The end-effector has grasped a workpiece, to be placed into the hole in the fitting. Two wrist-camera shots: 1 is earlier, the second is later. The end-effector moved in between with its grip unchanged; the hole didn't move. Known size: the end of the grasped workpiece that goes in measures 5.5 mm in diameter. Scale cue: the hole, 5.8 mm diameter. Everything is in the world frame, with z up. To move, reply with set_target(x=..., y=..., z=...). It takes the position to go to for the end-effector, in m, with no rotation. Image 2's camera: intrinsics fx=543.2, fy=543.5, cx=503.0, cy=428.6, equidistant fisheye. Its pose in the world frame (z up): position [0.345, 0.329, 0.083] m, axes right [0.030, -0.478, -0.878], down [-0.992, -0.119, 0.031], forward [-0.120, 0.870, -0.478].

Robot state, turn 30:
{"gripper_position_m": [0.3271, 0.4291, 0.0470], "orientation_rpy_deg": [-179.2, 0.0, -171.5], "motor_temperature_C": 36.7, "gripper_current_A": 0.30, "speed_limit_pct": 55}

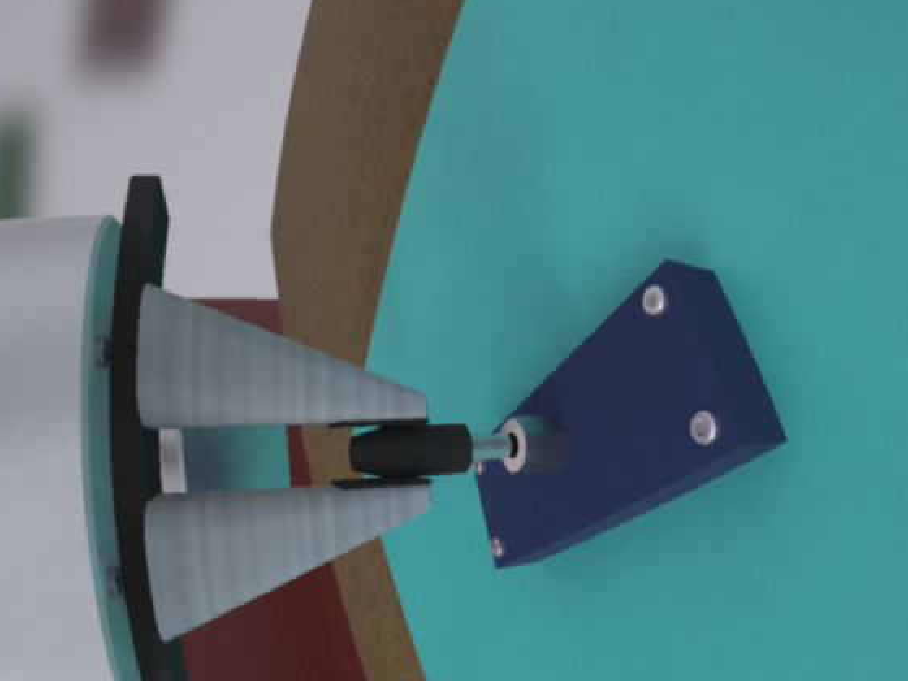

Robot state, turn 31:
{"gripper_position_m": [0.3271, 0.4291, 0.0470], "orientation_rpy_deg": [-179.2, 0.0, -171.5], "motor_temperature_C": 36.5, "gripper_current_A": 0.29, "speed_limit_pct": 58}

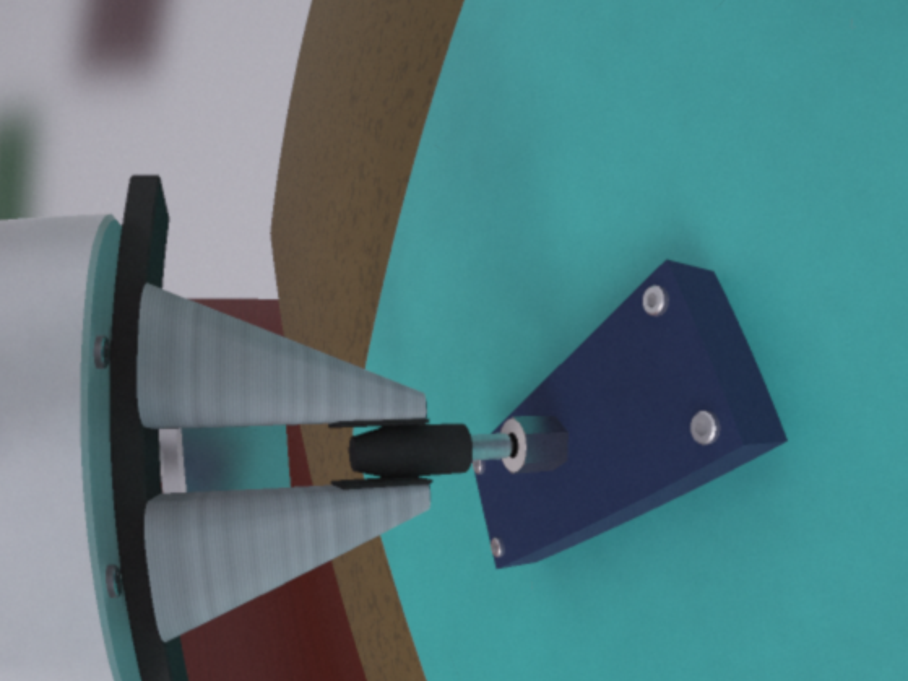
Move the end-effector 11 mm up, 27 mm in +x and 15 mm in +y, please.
set_target(x=0.3541, y=0.4441, z=0.0580)
